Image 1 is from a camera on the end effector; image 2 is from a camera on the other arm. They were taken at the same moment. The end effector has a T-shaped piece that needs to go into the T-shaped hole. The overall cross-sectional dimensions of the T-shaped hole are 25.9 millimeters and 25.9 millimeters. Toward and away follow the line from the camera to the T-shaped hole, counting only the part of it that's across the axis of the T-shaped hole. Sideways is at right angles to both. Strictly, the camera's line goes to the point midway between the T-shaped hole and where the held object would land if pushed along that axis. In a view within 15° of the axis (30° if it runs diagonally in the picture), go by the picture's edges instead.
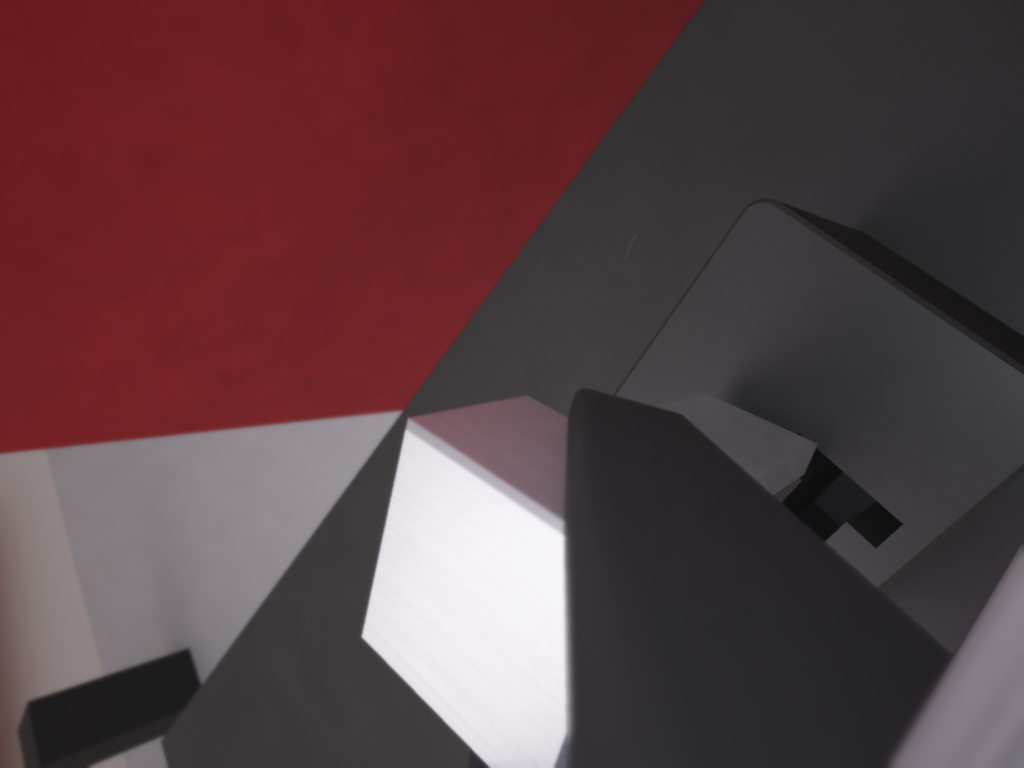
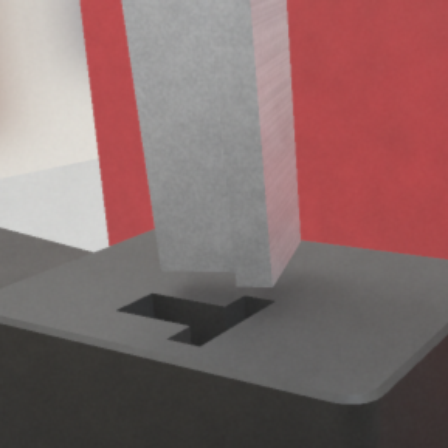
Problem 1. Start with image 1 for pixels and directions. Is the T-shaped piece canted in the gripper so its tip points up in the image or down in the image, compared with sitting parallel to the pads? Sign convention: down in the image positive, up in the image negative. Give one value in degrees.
-3

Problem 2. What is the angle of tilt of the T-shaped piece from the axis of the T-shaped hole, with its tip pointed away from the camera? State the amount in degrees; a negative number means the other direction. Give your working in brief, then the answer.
Tip at (737, 468)
50 mm back along its center line: (620, 531)
If it were straight, that would be at (606, 514)
The difference has a component of 5.1 px towards the camera
At about 4.85 px/mm, that's 5.1 / 4.85 = 1.1 mm
Its tail end leans asin(1.1 / 50) = 1° that way, so its tip points away from the camera
=> 1

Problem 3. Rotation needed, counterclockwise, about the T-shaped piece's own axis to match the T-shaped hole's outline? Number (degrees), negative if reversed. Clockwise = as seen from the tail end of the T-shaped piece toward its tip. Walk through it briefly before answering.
Across its tip, its midline runs from (687, 443) to (793, 497)
Matched to the T-shaped hole, that would run from (694, 429) to (784, 511)
So it's rolled about 17° counterclockwise
=> -17

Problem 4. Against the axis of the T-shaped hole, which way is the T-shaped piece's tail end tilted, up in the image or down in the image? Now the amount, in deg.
down, 4°

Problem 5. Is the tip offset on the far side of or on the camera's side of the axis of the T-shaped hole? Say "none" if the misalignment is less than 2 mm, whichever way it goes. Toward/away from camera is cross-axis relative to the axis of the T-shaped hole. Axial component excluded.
far side

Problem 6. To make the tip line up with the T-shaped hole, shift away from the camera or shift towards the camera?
towards
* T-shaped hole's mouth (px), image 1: (806, 517)
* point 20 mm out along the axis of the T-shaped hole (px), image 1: (769, 538)
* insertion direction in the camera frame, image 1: [0.68, -0.06, 0.73]
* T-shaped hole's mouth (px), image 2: (185, 311)
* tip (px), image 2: (227, 261)
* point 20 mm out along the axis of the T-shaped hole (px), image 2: (176, 210)
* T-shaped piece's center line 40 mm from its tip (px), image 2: (206, 59)
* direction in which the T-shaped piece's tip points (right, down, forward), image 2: [0.08, 0.88, 0.47]
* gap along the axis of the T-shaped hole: 5.4 mm
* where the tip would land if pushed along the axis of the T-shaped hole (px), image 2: (229, 286)
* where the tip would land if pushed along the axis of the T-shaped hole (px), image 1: (748, 465)

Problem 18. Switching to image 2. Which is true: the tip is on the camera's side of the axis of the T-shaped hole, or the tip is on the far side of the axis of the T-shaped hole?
far side

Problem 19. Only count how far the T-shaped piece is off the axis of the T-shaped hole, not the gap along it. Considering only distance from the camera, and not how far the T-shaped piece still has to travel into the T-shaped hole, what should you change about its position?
Move it closer to the camera

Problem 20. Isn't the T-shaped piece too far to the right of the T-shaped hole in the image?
Yes

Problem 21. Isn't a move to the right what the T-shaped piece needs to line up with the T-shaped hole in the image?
No
